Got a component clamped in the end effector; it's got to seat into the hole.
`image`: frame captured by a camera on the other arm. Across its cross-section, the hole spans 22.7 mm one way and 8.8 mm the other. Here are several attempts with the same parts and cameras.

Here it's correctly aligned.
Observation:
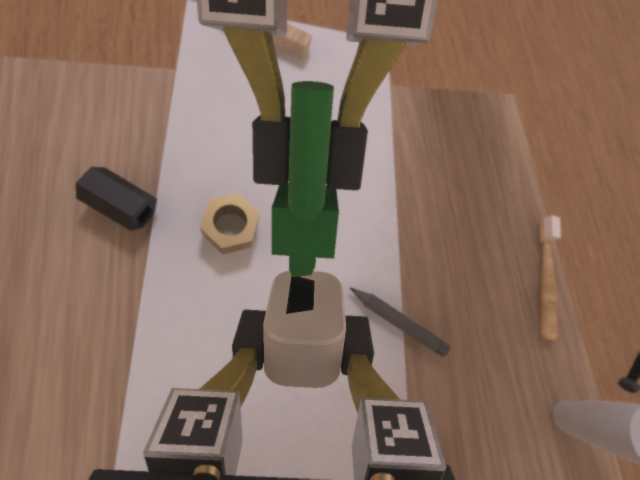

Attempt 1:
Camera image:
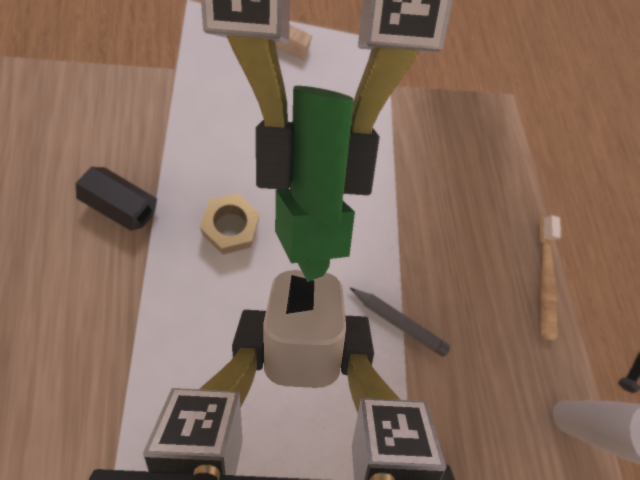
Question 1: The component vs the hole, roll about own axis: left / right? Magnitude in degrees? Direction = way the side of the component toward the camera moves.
19.4° right

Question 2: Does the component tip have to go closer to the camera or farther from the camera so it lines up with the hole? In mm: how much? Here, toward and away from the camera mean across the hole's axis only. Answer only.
0.6 mm closer

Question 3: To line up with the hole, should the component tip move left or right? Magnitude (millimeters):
2.0 mm left

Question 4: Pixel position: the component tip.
[308, 267]

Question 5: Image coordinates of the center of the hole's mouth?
[301, 293]

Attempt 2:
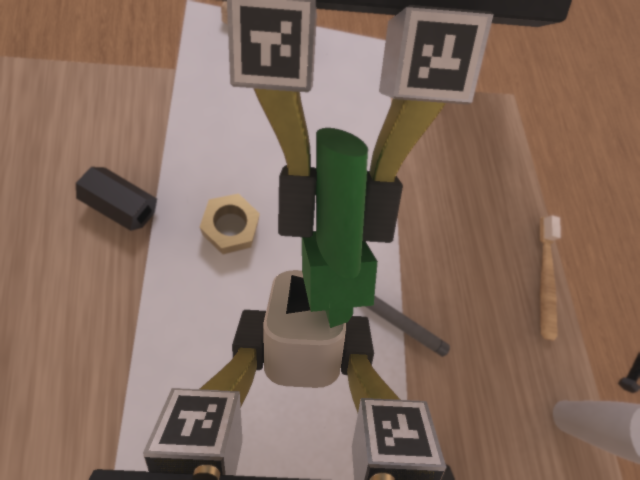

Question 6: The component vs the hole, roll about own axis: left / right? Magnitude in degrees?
9.6° right

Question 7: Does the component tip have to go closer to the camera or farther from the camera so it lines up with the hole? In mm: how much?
8.3 mm farther

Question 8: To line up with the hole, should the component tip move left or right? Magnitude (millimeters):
11.5 mm left

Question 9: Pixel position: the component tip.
[334, 310]

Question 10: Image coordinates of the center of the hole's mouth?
[301, 293]

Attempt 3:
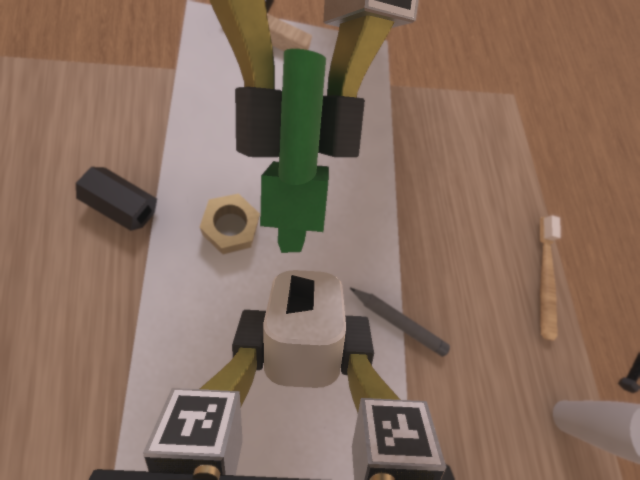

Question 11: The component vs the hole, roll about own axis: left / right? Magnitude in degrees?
1.7° left

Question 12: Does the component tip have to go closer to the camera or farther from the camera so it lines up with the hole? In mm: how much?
2.0 mm closer

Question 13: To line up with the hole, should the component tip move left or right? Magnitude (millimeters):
3.5 mm right

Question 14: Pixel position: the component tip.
[293, 243]

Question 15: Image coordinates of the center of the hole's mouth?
[301, 293]

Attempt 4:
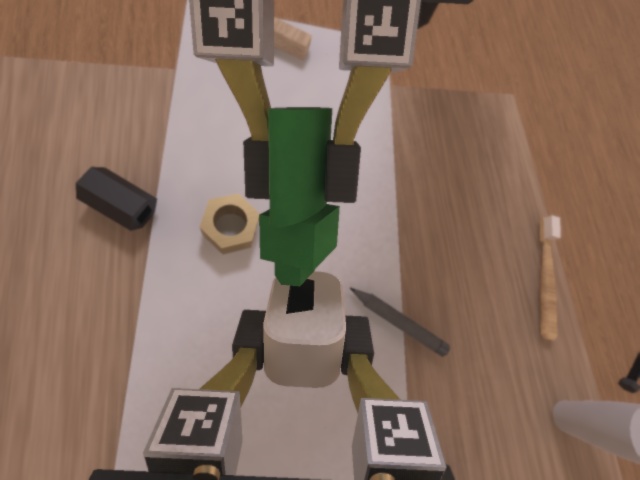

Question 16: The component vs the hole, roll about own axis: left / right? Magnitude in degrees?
22.5° left

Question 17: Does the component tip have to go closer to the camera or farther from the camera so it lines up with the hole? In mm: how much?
2.5 mm closer

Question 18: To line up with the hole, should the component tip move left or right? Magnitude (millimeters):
0.9 mm right

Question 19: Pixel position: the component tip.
[299, 276]

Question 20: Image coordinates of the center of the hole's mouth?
[301, 293]

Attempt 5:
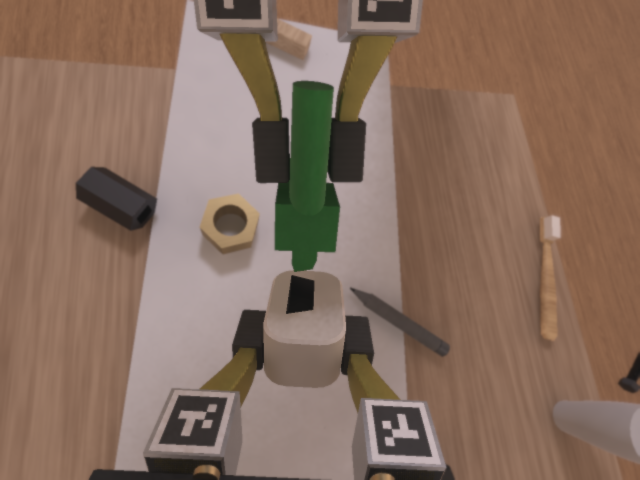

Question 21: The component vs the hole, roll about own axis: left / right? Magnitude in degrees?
3.6° right

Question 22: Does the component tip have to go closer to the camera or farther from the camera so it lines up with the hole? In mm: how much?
3.4 mm closer

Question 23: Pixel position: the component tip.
[303, 259]

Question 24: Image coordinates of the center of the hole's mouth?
[301, 293]

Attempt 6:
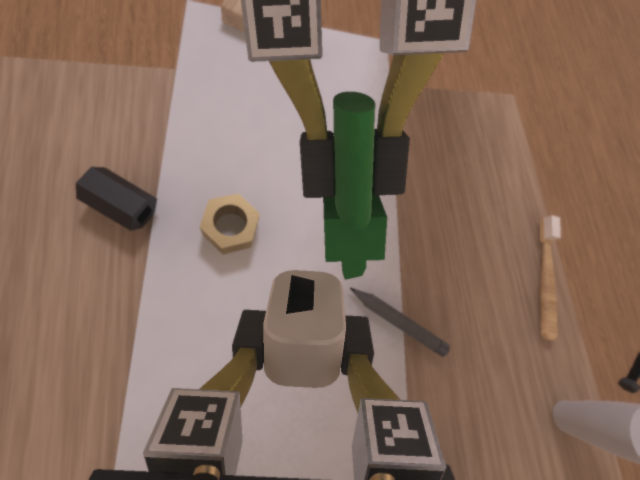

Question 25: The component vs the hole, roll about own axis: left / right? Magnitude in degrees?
0.6° right

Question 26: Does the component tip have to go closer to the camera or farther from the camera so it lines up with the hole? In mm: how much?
6.6 mm closer

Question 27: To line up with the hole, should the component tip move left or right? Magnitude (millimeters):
16.6 mm left

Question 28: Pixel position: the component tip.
[351, 265]

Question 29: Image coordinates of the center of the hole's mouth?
[301, 293]

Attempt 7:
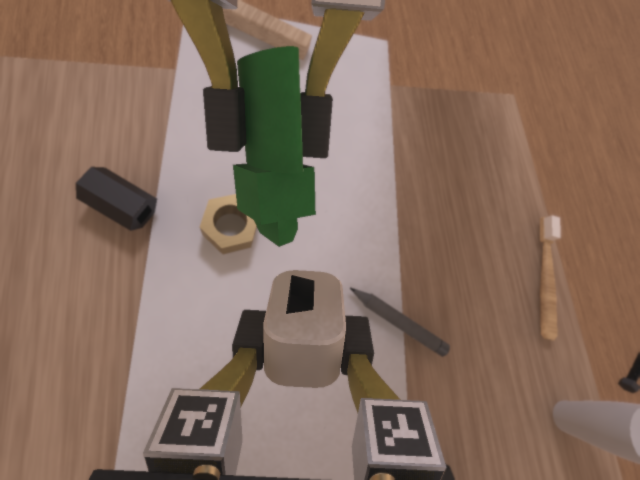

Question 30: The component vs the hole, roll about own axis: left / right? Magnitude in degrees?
31.1° right

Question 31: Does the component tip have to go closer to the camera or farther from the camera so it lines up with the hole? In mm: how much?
6.1 mm closer

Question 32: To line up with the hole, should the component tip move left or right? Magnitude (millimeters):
9.0 mm right

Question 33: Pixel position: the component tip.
[276, 237]

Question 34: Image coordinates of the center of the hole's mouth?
[301, 293]
